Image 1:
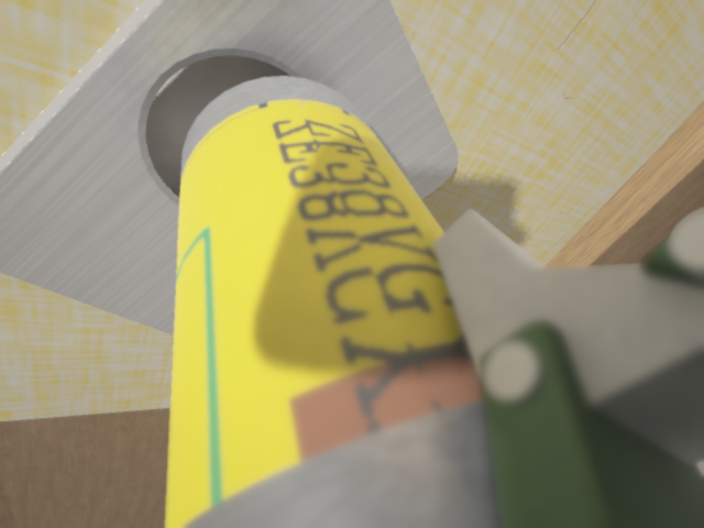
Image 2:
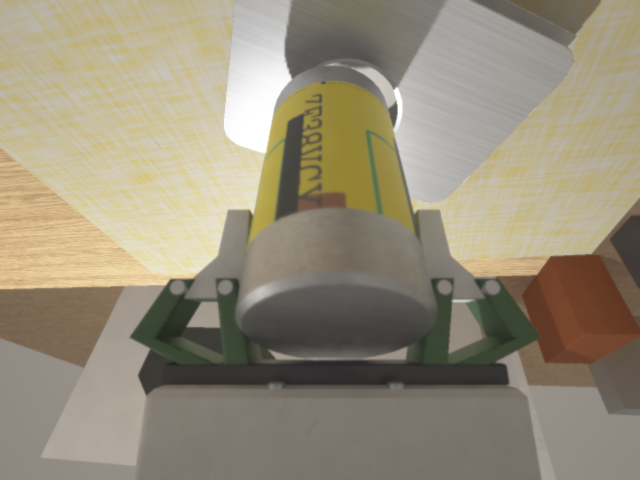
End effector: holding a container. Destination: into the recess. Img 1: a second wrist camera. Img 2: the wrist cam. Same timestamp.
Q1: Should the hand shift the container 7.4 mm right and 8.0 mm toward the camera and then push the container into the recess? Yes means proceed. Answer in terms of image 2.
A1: No. That move goes the wrong way. Swing the container's rear end 3.7° left, pivoting on its leading end. Shift the container 7.4 mm right and 8.0 mm away from the camera. Then push it straight in.
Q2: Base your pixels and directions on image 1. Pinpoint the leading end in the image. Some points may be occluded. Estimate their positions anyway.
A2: (285, 172)
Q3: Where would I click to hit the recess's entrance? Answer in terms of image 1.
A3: (245, 153)
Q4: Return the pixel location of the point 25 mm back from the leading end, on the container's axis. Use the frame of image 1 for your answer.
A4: (300, 223)
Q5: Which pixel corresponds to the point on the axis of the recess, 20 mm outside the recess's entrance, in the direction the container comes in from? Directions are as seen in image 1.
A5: (251, 181)
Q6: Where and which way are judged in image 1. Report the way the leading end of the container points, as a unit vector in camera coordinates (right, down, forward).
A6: [-0.30, -0.71, 0.64]
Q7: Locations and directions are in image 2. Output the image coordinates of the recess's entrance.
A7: (344, 117)
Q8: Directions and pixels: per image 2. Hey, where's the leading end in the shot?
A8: (330, 123)
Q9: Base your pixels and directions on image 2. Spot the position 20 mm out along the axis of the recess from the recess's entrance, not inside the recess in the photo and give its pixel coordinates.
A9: (343, 138)
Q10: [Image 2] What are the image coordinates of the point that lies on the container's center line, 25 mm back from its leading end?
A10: (331, 153)
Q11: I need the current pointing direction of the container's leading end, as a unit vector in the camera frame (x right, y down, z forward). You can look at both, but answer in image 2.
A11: [0.00, -0.78, 0.62]
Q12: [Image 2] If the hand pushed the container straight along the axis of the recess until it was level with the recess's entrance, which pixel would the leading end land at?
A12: (332, 103)
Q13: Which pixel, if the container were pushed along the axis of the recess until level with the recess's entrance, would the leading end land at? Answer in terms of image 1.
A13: (276, 146)
